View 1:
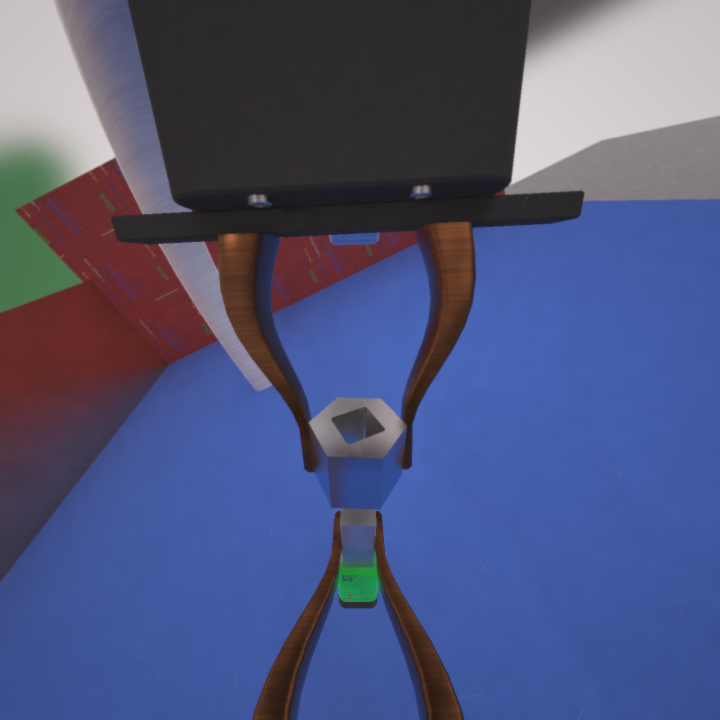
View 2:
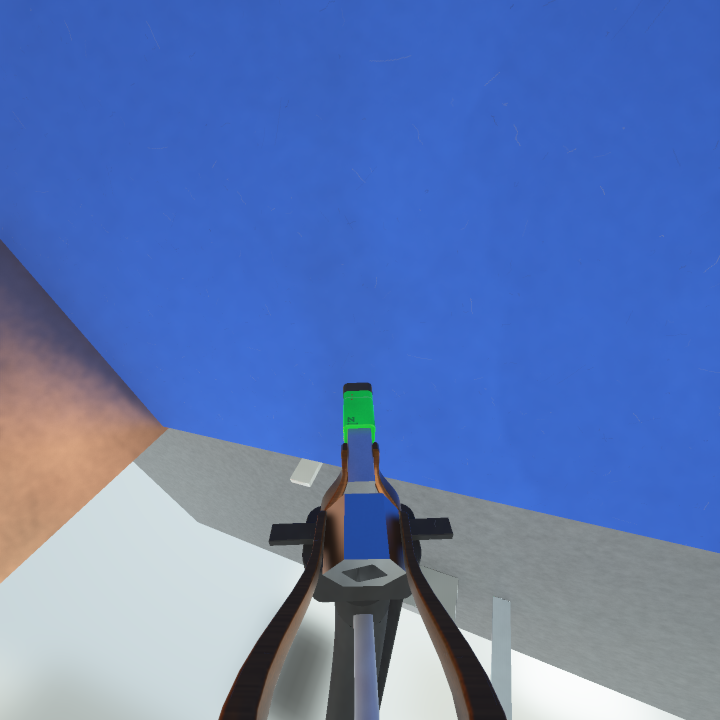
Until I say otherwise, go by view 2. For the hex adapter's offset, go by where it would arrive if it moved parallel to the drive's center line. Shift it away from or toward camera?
Away

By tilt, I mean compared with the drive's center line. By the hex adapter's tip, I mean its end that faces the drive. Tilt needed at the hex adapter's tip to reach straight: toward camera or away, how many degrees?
Toward, 2°

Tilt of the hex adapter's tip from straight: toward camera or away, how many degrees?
Away, 2°

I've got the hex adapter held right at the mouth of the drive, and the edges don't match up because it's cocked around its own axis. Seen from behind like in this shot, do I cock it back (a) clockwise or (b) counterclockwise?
a
